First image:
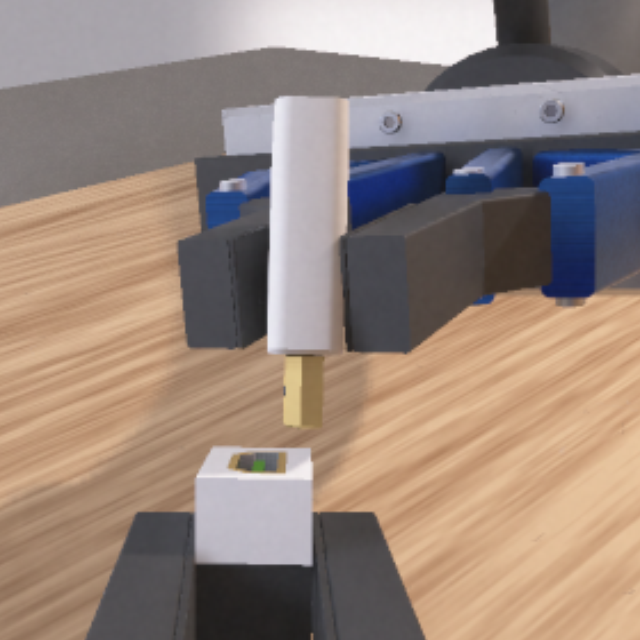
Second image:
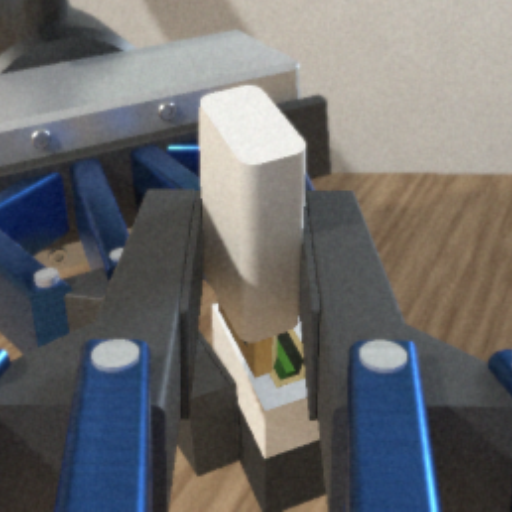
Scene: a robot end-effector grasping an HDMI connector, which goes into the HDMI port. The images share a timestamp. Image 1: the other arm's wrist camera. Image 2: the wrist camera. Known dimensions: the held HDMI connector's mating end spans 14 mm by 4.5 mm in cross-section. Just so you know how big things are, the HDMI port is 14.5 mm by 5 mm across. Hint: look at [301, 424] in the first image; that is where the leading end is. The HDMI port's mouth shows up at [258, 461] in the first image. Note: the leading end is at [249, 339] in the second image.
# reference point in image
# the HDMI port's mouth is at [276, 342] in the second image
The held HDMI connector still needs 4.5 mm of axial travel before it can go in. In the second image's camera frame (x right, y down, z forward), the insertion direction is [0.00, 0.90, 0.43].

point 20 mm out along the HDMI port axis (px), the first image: [259, 304]
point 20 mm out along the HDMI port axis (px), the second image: [277, 241]
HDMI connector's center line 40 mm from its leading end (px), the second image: [250, 124]
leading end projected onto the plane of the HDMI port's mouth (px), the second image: [249, 361]
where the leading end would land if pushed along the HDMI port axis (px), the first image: [300, 459]
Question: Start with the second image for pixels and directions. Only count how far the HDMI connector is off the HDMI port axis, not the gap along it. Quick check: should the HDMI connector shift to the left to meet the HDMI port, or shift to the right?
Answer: It should shift to the right.
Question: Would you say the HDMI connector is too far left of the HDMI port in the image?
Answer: Yes
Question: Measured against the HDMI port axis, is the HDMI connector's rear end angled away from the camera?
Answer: no
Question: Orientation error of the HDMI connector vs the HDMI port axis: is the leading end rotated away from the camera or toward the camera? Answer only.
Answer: away
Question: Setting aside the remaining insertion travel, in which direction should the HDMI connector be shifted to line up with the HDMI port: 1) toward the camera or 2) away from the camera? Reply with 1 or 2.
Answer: 2
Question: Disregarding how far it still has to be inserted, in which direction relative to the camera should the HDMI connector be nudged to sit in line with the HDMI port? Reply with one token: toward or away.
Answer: away
